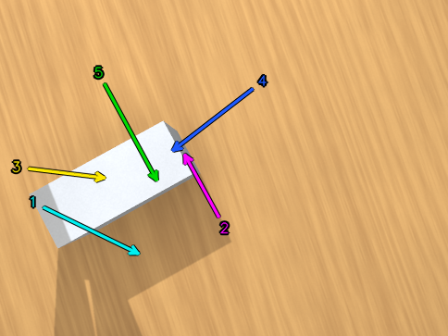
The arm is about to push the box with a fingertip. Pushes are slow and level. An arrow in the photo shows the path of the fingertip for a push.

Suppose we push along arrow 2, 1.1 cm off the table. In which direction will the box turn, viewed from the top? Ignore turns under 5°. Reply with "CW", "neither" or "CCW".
CCW

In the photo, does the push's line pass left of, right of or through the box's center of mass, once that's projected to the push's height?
Right of it

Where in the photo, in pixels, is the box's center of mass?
(124, 182)

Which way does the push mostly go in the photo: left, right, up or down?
up

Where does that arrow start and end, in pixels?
From (218, 216) to (184, 155)
